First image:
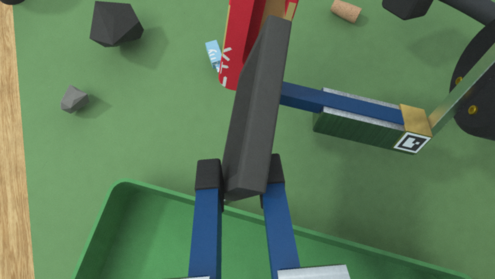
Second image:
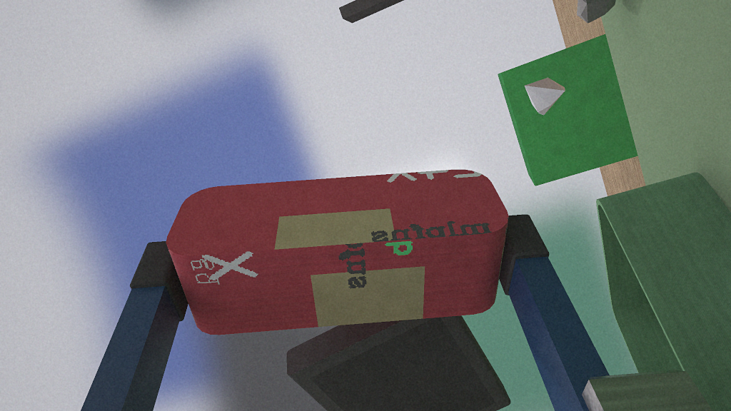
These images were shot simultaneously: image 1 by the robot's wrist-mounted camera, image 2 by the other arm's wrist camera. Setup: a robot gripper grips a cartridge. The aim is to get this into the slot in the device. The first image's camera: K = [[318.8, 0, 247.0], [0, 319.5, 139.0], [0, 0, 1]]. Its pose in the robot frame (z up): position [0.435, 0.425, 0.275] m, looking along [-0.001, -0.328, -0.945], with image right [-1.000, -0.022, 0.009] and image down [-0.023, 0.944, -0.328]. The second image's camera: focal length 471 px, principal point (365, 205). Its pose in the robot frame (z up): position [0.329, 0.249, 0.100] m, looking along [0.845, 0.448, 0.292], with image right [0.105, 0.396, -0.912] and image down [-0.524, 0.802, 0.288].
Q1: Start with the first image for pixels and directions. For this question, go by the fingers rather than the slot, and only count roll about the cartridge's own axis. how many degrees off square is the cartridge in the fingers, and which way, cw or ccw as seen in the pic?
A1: 15° cw

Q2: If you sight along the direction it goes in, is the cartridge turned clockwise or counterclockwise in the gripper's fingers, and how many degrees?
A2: Clockwise, 15 degrees

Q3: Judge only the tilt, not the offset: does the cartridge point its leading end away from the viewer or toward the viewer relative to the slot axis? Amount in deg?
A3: 24° toward

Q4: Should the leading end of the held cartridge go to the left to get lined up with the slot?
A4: No

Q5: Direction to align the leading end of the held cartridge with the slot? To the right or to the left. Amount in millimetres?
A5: 1.9 mm right

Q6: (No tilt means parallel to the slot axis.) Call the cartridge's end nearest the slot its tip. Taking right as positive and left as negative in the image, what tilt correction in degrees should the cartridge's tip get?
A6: -6°

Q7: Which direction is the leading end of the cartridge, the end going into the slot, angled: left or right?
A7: right

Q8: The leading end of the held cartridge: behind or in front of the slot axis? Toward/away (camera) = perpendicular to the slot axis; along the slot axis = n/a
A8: Behind

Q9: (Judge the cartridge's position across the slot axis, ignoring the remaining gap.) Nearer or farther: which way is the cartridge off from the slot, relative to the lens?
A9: Farther

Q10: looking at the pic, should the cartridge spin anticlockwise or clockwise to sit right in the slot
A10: anticlockwise

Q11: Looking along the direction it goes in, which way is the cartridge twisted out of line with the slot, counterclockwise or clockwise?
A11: It's twisted 6° clockwise out of line.
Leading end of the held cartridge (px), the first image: (261, 52)
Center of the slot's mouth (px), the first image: (267, 16)
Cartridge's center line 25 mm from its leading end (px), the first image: (252, 103)
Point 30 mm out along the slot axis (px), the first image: (265, 55)
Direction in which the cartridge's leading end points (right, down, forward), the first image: [0.17, -0.95, 0.27]
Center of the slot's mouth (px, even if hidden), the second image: (324, 297)
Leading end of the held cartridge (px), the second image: (362, 326)
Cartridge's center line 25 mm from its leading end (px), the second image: (397, 368)
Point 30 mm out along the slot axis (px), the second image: (333, 363)
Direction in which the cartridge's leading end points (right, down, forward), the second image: [-0.45, -0.70, -0.55]
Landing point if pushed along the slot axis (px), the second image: (360, 293)
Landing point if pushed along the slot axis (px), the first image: (262, 36)

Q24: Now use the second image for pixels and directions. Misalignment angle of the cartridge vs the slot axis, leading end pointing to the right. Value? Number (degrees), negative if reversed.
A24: -25
